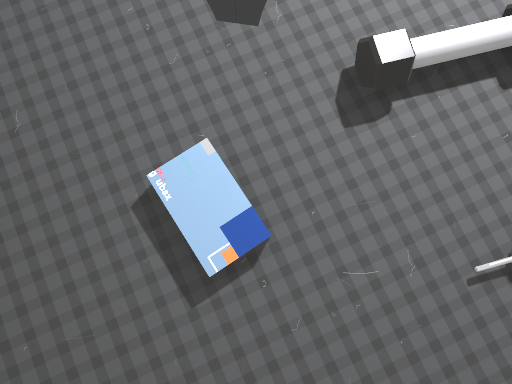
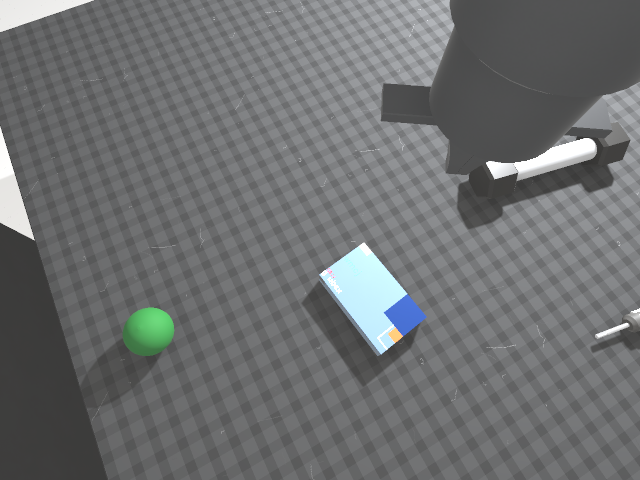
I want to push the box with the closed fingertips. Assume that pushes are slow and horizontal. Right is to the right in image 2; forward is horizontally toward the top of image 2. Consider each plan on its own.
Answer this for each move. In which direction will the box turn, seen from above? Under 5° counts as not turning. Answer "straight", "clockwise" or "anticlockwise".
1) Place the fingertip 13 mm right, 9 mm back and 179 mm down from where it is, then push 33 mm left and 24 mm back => straight
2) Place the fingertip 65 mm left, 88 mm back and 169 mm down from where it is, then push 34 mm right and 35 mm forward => anticlockwise
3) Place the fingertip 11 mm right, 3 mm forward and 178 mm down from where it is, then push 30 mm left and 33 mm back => straight
